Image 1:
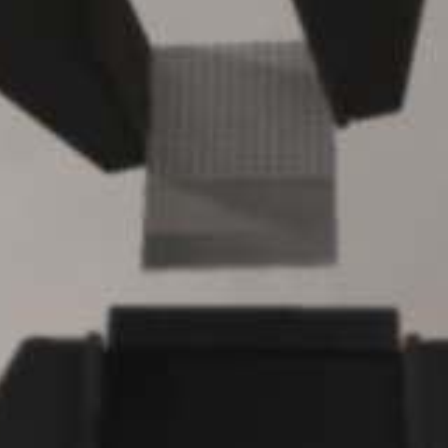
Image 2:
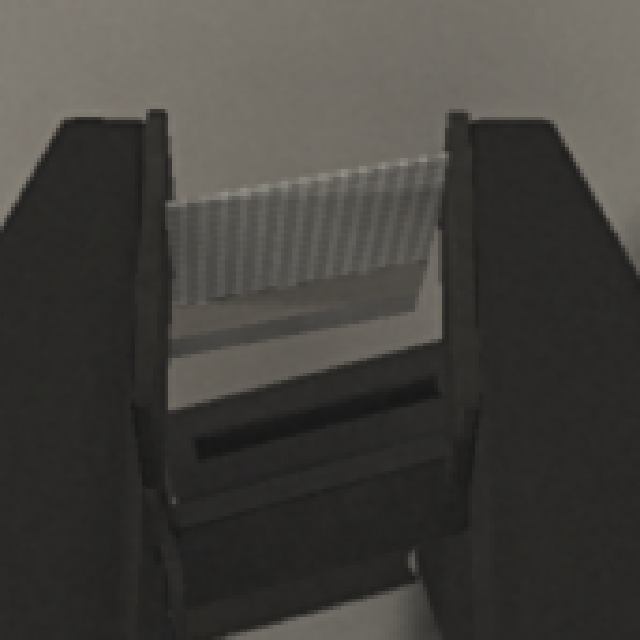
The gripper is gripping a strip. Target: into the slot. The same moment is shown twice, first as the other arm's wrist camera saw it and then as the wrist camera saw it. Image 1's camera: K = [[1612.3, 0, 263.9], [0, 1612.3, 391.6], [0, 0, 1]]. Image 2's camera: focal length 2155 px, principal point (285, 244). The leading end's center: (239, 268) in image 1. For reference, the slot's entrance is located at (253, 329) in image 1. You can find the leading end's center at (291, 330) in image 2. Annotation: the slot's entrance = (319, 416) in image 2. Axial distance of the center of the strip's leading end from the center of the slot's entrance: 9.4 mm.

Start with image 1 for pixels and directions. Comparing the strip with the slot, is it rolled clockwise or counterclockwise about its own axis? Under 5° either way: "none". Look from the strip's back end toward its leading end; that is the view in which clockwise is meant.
none
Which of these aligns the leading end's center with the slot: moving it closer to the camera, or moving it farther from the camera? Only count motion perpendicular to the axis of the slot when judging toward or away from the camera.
Closer
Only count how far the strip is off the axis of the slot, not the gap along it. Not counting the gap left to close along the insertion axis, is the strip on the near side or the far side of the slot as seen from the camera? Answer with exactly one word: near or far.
far
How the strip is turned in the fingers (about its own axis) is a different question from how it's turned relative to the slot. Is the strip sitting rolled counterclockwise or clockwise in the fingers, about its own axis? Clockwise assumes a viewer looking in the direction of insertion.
Counterclockwise
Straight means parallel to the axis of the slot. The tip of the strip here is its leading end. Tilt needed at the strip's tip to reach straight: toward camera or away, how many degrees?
Toward, 7°
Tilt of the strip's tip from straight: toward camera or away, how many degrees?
Away, 7°
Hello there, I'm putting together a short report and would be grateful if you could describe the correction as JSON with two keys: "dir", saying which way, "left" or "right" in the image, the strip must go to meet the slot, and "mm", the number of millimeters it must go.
{"dir": "right", "mm": 1.4}
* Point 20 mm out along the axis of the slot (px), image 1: (254, 163)
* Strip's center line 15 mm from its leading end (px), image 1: (240, 139)
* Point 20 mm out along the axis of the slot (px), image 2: (325, 293)
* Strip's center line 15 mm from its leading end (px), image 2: (302, 252)
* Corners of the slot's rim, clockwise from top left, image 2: (194, 439), (435, 375), (442, 393), (200, 458)
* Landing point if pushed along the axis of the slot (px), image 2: (290, 386)
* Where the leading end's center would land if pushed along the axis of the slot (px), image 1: (238, 348)
